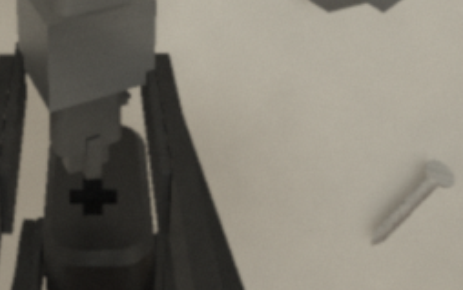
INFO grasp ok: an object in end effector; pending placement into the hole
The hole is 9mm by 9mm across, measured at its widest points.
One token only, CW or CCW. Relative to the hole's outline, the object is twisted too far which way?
CCW
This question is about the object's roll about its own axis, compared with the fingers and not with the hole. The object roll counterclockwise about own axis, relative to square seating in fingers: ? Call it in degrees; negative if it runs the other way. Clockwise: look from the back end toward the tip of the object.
23
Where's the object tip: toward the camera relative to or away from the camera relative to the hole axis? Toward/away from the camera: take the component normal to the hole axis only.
toward
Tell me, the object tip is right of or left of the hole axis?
left
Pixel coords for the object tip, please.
(85, 163)
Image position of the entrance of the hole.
(92, 195)
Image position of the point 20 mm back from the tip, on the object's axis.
(84, 73)
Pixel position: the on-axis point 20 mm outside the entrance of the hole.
(89, 110)
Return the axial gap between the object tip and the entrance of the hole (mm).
9
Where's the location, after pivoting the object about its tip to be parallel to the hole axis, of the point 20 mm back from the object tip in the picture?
(81, 73)
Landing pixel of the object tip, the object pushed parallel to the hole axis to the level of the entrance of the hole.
(87, 201)
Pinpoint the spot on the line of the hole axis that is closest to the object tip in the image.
(91, 157)
